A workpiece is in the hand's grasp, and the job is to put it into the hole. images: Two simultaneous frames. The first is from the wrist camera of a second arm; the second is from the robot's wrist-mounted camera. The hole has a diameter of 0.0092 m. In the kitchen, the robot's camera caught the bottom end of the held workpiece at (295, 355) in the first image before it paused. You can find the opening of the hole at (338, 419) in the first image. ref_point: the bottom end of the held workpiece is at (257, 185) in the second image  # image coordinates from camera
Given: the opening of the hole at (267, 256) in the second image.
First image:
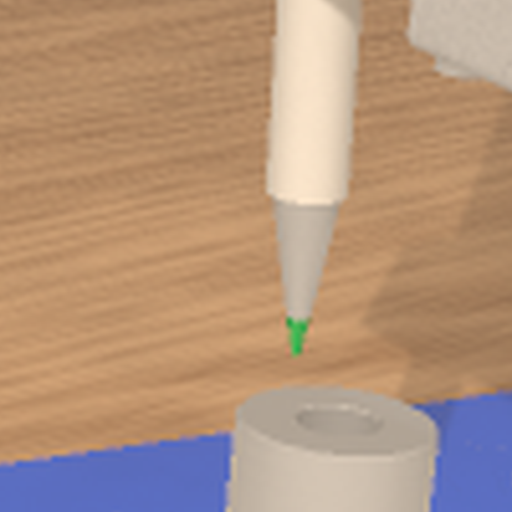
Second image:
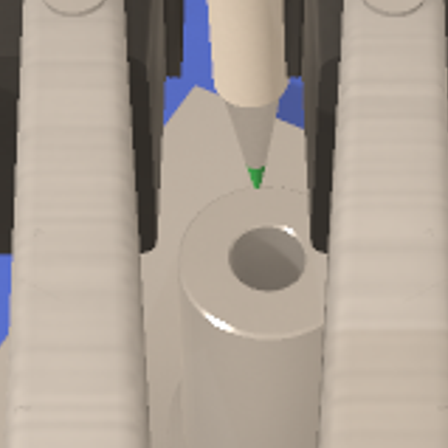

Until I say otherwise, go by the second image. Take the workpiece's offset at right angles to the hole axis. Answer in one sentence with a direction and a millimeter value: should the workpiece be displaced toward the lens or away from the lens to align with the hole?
It should be displaced 6 mm toward the lens.
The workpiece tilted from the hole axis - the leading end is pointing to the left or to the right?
right
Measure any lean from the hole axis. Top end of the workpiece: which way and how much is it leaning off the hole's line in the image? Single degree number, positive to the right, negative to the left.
-3°
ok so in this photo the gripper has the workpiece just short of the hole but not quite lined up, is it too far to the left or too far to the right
too far to the left
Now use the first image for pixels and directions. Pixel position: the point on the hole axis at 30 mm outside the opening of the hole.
(368, 149)
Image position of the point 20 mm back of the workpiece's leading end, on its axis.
(307, 178)
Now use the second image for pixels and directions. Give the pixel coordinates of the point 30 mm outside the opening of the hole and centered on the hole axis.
(271, 81)
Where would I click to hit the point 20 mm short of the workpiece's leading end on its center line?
(250, 69)
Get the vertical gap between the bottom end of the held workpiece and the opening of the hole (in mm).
6 mm
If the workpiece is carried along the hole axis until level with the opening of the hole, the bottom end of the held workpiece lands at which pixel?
(256, 216)
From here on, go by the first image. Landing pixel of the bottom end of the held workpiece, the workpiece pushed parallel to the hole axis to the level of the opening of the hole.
(290, 404)
